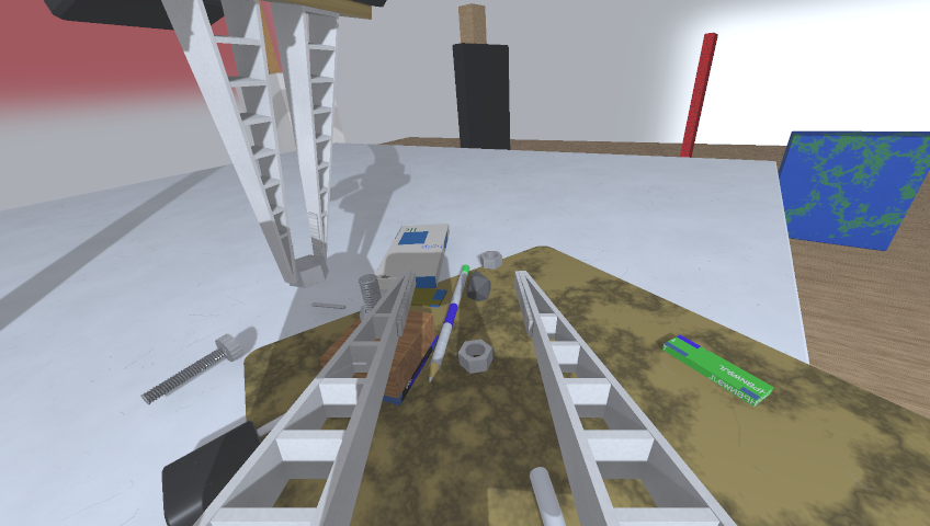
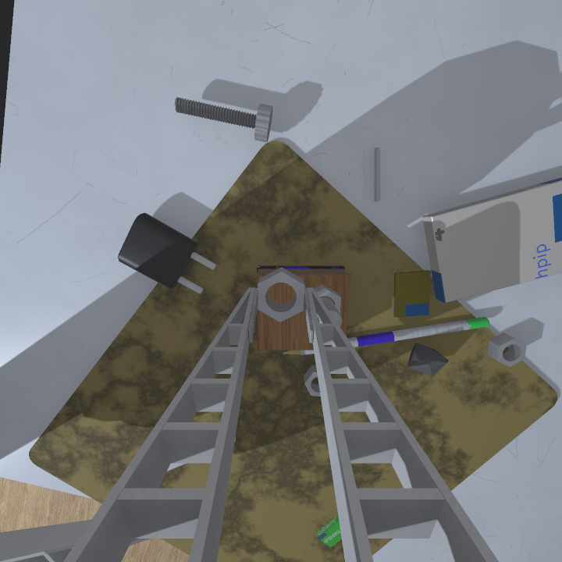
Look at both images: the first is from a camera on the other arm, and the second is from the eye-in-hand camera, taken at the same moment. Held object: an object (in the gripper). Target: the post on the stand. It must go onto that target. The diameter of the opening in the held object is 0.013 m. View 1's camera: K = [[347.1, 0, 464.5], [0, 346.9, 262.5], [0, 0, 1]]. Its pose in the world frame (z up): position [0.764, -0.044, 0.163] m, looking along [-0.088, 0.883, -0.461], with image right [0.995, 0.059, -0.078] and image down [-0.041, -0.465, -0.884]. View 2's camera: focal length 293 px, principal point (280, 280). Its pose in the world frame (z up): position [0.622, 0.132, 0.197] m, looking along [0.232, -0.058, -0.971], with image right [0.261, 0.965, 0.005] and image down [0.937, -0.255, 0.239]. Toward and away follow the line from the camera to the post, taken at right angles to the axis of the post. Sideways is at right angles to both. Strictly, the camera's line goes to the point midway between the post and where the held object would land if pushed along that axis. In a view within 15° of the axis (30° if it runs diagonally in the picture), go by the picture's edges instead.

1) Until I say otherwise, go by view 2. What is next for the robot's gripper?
Shift the object 18.8 mm right and 25.9 mm away from the camera. Then slide it straight on.
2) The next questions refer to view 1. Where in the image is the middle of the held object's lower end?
(310, 278)
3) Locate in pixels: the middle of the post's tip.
(367, 278)
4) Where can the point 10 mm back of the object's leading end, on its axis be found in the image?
(304, 263)
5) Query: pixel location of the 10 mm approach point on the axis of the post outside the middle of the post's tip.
(364, 264)
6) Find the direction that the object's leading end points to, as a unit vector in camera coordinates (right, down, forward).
[0.08, 0.88, 0.46]
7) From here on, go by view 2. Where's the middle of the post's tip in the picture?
(330, 321)
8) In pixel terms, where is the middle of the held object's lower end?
(280, 290)
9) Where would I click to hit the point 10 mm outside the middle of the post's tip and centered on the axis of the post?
(334, 329)
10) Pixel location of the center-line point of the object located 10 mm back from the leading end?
(281, 297)
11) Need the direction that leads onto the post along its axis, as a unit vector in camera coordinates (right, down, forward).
[-0.01, -0.24, 0.97]
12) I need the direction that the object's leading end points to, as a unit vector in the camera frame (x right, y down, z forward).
[0.00, -0.24, 0.97]
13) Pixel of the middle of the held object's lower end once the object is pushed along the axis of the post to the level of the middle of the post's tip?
(280, 284)
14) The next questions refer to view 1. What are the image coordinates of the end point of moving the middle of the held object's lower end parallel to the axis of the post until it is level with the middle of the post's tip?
(315, 296)
